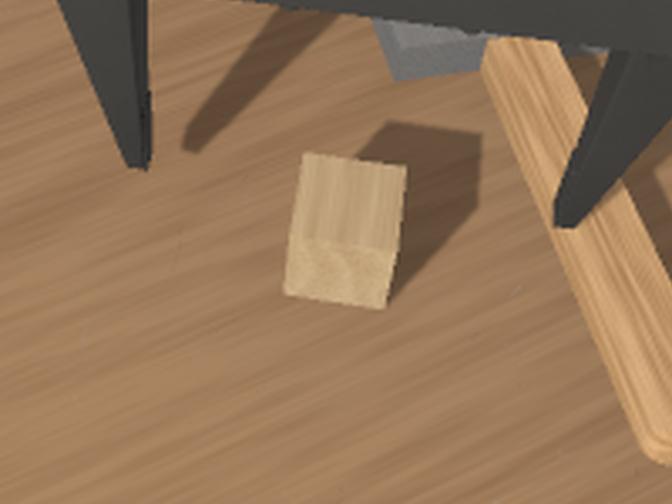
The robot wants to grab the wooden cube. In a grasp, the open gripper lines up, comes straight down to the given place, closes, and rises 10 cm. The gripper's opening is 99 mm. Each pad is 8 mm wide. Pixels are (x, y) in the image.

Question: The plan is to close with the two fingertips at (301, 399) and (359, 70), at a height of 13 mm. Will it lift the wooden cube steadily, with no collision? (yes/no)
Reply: yes
